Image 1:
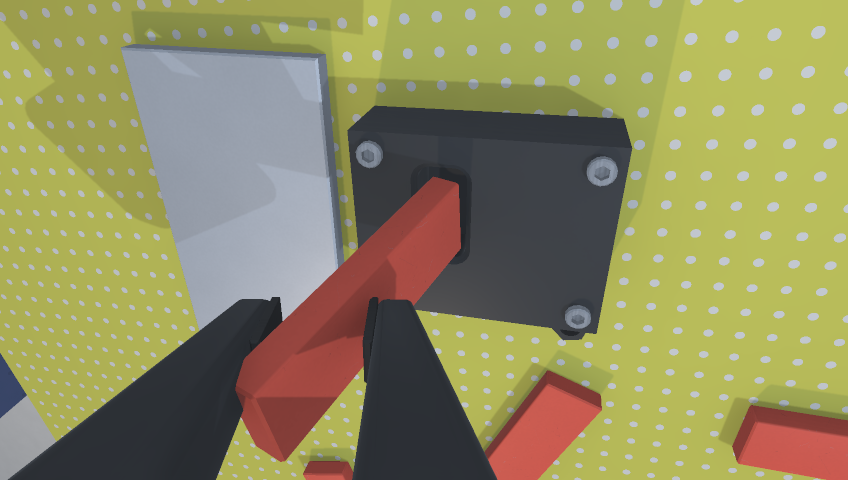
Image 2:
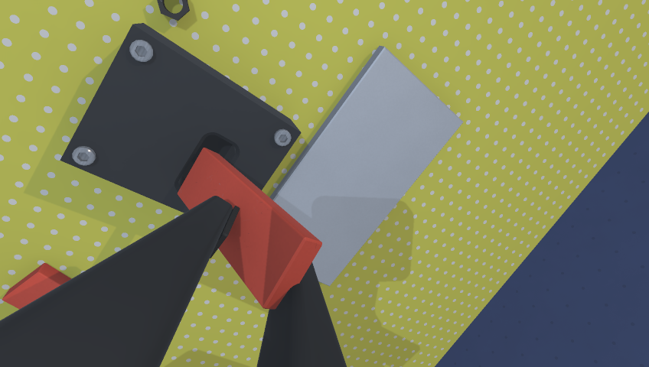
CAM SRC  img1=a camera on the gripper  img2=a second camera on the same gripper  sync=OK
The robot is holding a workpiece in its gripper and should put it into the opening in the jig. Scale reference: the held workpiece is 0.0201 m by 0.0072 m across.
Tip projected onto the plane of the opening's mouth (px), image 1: (450, 208)
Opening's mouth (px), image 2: (207, 168)
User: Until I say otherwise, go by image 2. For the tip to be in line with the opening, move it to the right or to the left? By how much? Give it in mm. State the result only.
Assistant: Right, 3.2 mm
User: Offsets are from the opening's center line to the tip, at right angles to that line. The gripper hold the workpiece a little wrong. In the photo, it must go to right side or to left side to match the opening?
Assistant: Right side
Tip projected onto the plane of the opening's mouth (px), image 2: (198, 170)
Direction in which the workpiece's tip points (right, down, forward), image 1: [0.52, -0.57, 0.63]
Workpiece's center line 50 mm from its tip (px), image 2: (263, 243)
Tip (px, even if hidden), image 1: (448, 213)
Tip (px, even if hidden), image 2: (198, 173)
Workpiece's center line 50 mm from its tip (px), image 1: (314, 358)
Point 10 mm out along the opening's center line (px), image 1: (432, 235)
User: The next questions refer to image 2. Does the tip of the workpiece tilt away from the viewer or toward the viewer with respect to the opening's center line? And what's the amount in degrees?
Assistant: 0°
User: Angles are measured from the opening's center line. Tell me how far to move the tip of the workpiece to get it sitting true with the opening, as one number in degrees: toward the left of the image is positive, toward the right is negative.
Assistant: -21°
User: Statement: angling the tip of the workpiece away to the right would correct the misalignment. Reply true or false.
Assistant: true
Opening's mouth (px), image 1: (440, 216)
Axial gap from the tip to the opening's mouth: 2.7 mm
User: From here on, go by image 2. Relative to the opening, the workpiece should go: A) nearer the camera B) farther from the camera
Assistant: A
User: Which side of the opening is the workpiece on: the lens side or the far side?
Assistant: the far side
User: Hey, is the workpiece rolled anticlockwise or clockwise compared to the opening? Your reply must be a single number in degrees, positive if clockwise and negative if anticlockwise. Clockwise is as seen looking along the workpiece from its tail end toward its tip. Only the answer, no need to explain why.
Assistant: 1
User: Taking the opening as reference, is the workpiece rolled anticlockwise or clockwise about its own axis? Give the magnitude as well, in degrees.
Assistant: Clockwise, 1°
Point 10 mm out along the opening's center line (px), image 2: (207, 178)
